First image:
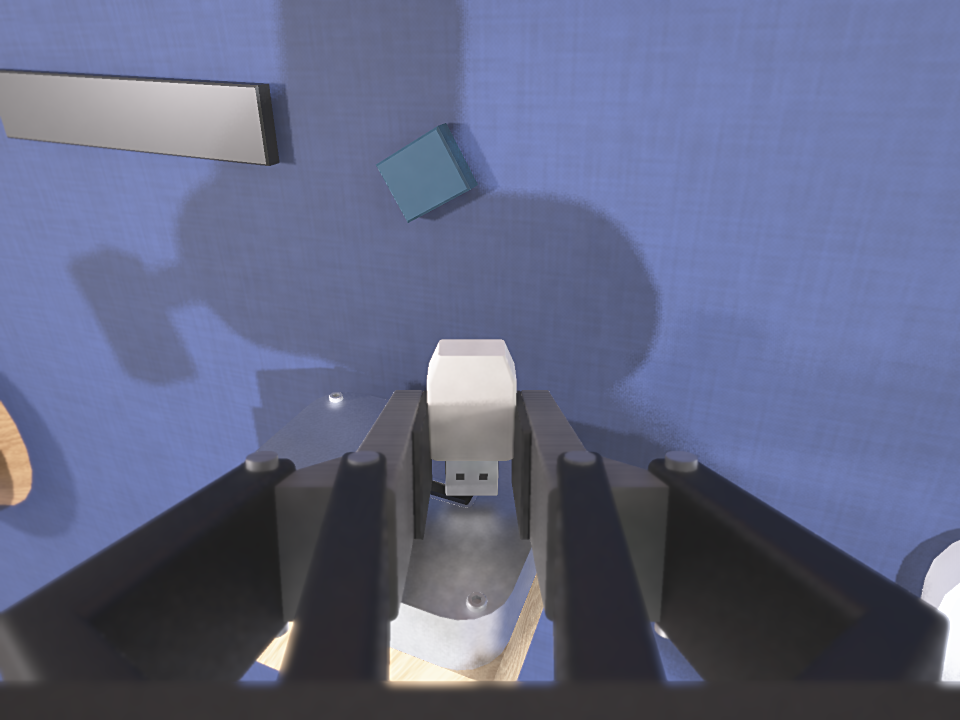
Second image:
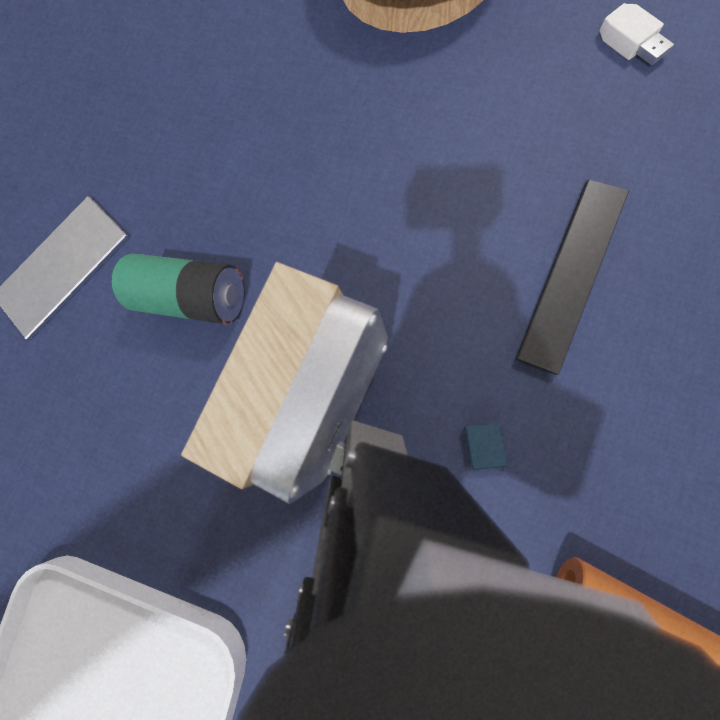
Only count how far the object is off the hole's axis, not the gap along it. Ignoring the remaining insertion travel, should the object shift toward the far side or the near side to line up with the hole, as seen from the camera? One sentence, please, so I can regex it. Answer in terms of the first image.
It should shift toward the far side.
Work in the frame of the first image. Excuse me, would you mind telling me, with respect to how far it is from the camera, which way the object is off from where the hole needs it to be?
Too near the camera
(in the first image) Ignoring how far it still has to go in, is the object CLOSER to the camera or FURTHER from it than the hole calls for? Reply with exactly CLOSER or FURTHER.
CLOSER
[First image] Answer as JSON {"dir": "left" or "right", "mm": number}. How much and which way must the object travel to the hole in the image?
{"dir": "left", "mm": 5.7}
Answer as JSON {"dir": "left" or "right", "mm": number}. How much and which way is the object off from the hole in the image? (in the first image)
{"dir": "right", "mm": 5.7}
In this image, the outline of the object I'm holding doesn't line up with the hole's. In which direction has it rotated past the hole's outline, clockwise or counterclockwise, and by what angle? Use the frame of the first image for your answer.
Counterclockwise, 22°.
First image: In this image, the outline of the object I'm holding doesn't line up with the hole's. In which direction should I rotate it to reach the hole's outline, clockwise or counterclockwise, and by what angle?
Clockwise, 22°.
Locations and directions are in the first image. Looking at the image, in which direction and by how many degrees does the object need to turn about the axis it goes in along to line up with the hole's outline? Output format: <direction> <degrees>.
clockwise 22
